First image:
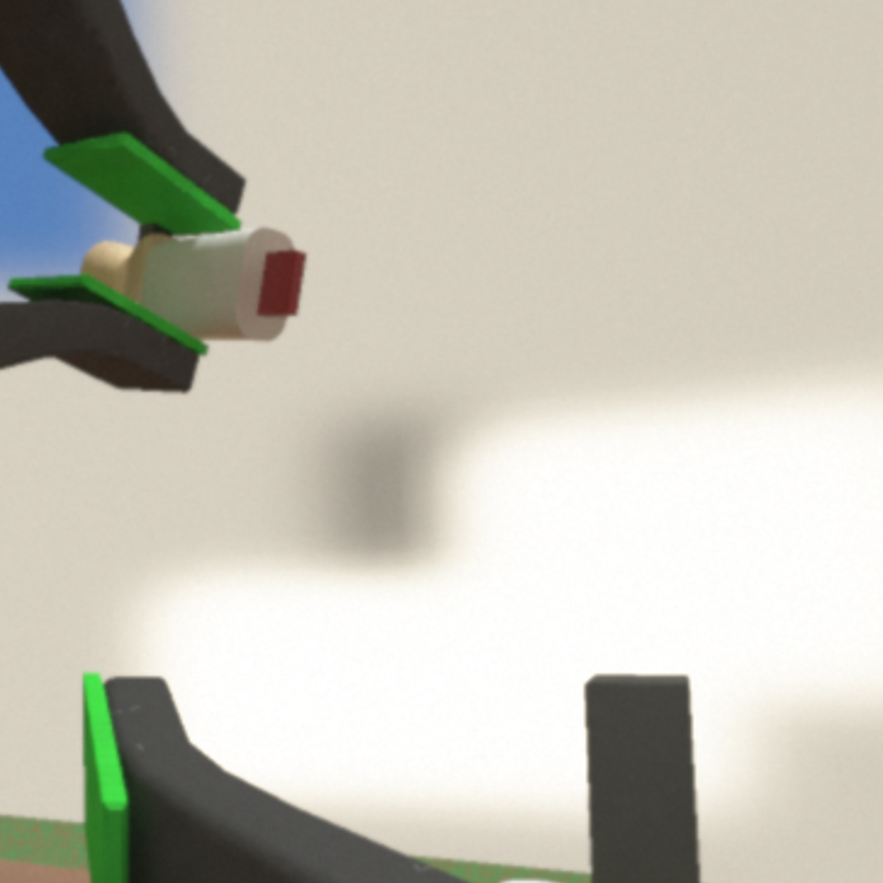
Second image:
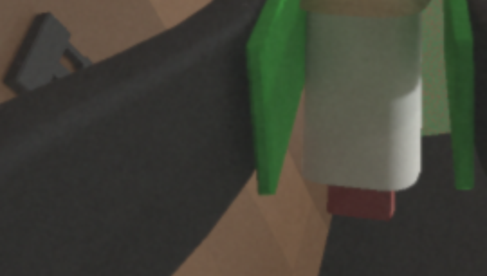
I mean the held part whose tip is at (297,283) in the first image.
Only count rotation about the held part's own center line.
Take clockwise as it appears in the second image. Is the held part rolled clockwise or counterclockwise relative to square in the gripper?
clockwise

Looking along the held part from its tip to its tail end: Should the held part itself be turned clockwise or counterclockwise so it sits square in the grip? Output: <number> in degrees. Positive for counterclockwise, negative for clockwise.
-11

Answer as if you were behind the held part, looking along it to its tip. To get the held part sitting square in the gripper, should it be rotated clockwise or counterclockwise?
counterclockwise
